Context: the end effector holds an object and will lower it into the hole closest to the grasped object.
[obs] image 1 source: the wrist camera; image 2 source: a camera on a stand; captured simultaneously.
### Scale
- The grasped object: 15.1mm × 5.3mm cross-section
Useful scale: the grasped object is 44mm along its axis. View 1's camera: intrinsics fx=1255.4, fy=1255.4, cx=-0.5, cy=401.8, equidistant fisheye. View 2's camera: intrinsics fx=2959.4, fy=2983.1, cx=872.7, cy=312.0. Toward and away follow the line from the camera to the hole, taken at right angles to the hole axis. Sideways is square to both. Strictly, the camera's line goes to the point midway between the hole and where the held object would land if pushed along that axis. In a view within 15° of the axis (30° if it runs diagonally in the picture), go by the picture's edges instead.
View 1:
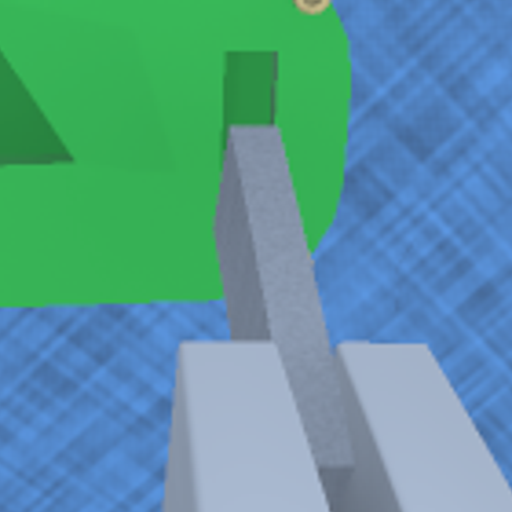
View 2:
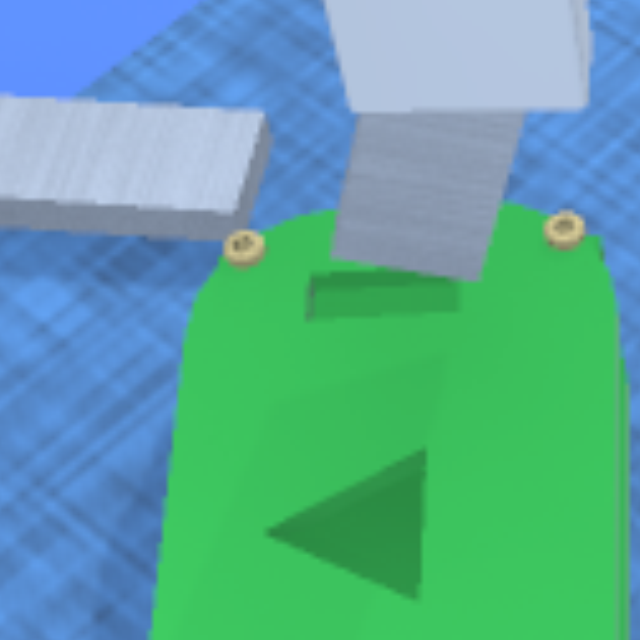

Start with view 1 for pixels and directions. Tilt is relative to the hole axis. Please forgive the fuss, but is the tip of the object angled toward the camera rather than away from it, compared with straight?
Yes

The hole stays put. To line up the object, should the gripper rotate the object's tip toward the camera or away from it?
Rotate the tip 15° away from the camera.

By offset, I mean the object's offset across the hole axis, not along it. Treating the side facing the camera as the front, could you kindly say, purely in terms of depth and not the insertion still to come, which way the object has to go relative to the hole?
Toward the front

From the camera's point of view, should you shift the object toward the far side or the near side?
The near side

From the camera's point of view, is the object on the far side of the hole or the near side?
The far side

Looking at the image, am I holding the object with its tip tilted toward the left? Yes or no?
No

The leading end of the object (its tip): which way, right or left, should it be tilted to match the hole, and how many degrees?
Left, 8°

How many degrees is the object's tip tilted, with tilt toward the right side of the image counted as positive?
8°

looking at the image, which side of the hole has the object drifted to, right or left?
left

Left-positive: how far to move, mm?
-3 mm

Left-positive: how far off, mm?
3 mm
